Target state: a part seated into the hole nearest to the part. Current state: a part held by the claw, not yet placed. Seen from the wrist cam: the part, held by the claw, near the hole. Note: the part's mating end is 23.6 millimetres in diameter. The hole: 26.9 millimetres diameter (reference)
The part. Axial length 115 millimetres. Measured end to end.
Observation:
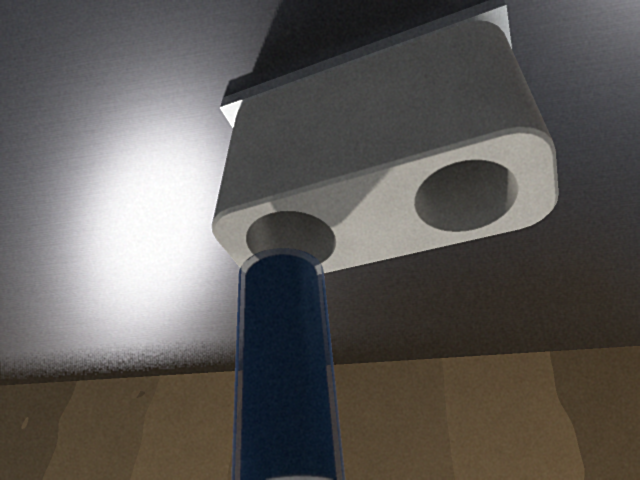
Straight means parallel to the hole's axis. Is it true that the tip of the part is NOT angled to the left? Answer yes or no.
no

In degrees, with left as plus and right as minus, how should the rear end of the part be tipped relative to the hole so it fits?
+6°

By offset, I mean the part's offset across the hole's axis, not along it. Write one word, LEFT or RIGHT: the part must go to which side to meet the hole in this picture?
RIGHT

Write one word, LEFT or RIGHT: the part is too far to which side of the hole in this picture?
LEFT

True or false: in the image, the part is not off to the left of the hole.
False

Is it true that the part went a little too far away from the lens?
No

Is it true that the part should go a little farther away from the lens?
Yes
